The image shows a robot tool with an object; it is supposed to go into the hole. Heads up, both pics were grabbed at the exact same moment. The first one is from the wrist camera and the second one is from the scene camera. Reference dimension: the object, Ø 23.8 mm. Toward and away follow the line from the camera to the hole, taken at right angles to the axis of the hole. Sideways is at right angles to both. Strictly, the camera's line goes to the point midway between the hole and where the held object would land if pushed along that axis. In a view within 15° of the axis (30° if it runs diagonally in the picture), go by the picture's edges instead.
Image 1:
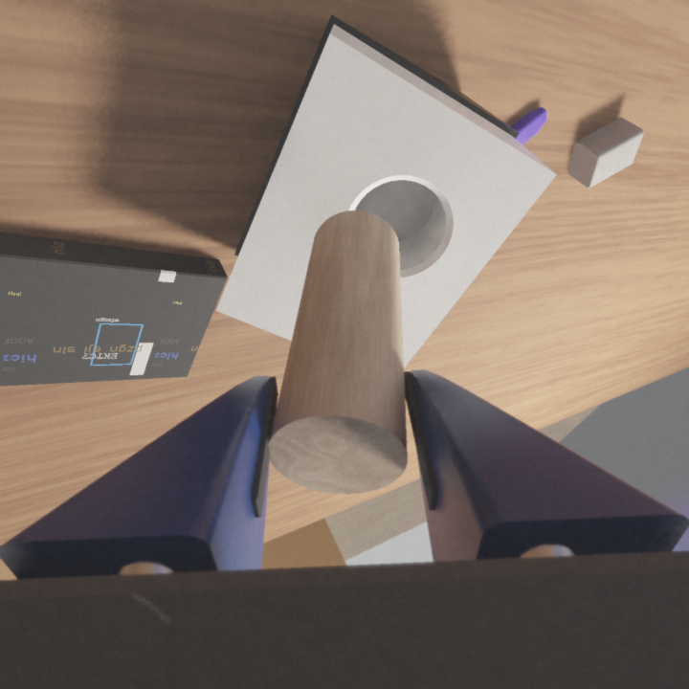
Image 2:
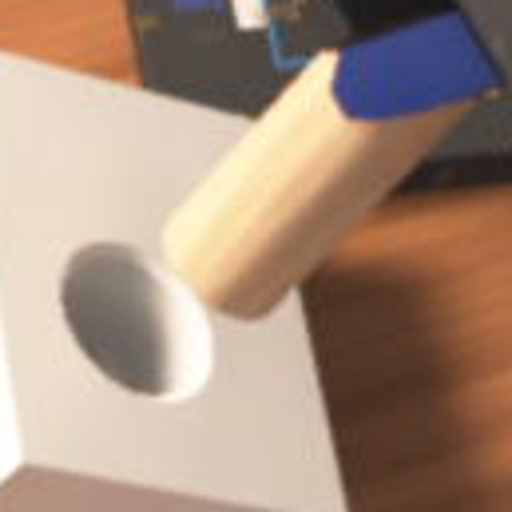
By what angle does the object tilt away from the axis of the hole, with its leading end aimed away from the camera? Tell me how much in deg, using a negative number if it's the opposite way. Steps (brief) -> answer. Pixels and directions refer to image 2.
Leading end at (221, 266)
30 mm back along its center line: (322, 157)
If it were straight, that would be at (326, 174)
The difference has a component of 9.1 px away from the camera
At about 3.59 px/mm, that's 9.1 / 3.59 = 2.5 mm
Its tail end leans asin(2.5 / 30) = 5° that way, so its leading end points toward the camera
Answer: -5
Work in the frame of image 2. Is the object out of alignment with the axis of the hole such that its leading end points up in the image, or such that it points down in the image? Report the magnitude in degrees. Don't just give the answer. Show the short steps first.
Leading end at (221, 266)
30 mm back along its center line: (322, 157)
If it were straight, that would be at (326, 174)
The difference has a component of 14.7 px up in the image
At about 5.98 px/mm, that's 14.7 / 5.98 = 2.5 mm
Its tail end leans asin(2.5 / 30) = 5° that way, so its leading end points down in the image
Answer: down, 5°
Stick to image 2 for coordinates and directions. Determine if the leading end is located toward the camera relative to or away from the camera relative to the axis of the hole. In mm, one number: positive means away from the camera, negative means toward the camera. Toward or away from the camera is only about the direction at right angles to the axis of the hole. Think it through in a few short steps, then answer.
Image 2: leading end at (221, 266), hole at (136, 319)
Image 1: leading end at (355, 250), hole at (398, 230)
Let g be the gap along the axis, d the offset away from image 2's camera, and s the offset downward in image 2
s ≈ 2.7 mm
In image 2 it looks 17.2 mm out along the axis: 0.75 g + 0.66 d = 17.2
In image 1 it looks -12.6 mm across the axis (right is positive): -1.0 d + 0.02 s = -12.6
Solving: g = 11.8 mm, d = 12.7 mm
Answer: 12.7
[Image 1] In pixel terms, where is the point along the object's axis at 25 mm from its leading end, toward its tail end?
(350, 307)
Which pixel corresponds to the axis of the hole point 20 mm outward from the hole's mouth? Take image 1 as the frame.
(405, 262)
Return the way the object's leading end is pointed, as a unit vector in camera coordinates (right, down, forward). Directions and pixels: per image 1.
[0.07, -0.69, 0.72]
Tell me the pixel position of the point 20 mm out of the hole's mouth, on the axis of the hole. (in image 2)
(203, 260)
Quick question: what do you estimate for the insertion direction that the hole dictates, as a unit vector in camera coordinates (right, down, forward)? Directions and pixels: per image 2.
[-0.53, 0.50, 0.69]
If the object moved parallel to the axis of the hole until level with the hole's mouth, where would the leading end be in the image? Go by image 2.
(181, 300)
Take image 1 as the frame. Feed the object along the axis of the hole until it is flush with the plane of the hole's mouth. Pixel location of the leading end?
(355, 232)
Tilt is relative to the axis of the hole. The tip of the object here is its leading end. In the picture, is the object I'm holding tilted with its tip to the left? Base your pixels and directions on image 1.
No
